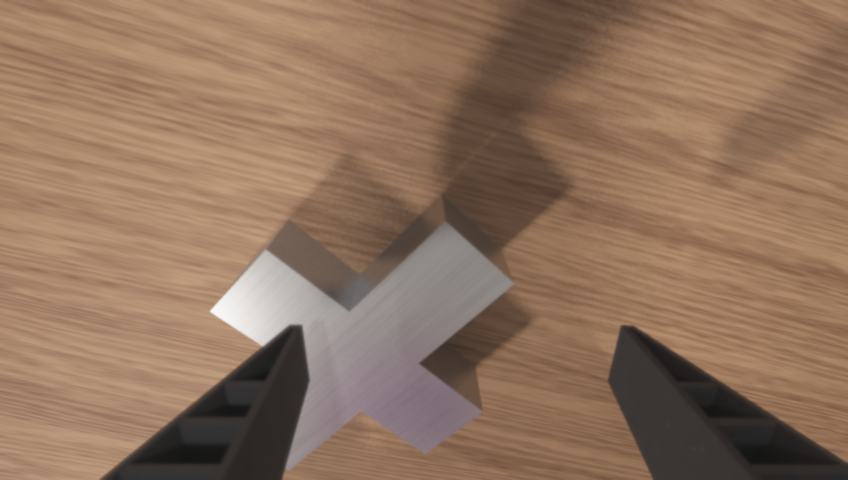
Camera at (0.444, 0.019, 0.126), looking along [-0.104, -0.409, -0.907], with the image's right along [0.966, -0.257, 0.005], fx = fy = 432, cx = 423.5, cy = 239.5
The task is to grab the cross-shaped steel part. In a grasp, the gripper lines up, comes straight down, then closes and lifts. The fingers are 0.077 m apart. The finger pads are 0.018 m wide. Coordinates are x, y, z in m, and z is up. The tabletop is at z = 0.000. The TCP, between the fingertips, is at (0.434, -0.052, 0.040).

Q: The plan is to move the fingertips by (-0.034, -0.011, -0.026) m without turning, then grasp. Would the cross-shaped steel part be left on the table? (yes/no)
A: no
